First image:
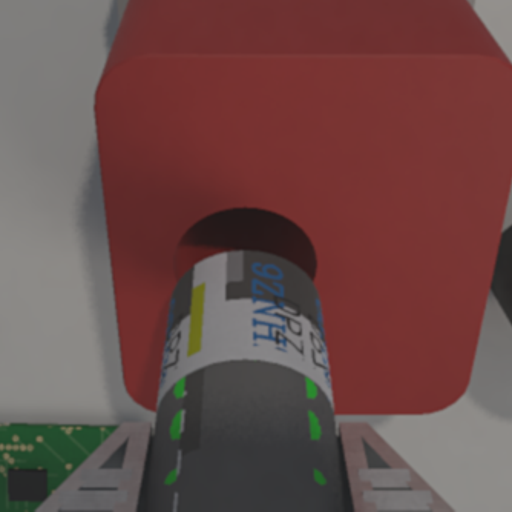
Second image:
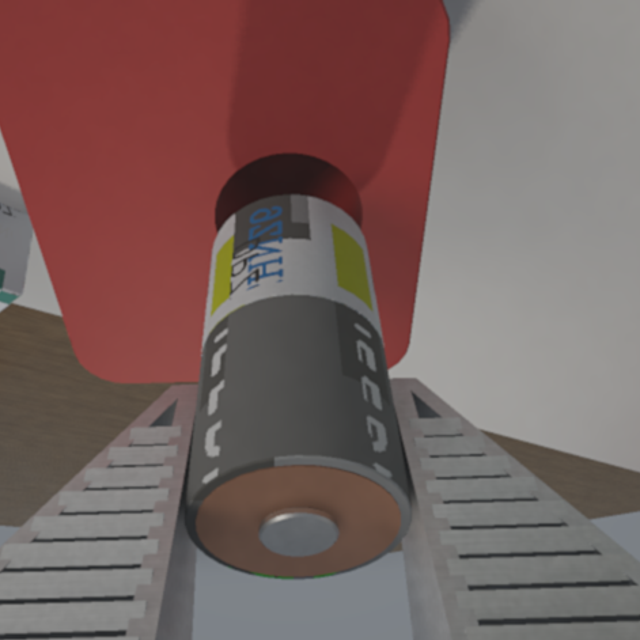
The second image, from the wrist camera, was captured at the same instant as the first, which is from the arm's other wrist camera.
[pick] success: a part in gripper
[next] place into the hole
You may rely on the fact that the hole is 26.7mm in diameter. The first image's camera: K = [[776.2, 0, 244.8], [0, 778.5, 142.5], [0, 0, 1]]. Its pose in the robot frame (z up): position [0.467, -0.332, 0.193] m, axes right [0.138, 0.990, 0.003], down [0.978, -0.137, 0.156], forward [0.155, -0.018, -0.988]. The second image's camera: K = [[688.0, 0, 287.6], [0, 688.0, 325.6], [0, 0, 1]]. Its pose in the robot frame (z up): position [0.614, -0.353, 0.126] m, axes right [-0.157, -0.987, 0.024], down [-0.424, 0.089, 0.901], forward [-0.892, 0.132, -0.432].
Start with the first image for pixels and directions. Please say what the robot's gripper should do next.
It's lined up and straight, so guide it straight in.
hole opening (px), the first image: x=245, y=266
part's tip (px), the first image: x=245, y=309
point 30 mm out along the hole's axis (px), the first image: x=245, y=394
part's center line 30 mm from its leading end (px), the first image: x=245, y=459
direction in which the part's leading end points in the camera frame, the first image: [0.00, -0.51, 0.86]
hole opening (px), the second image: x=288, y=219
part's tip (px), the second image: x=289, y=260
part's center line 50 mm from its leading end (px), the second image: x=298, y=527
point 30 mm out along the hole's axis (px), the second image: x=292, y=334
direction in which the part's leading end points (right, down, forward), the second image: [-0.02, -0.68, 0.73]
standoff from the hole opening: 11.7 mm
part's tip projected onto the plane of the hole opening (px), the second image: x=288, y=220
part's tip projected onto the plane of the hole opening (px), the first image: x=245, y=265
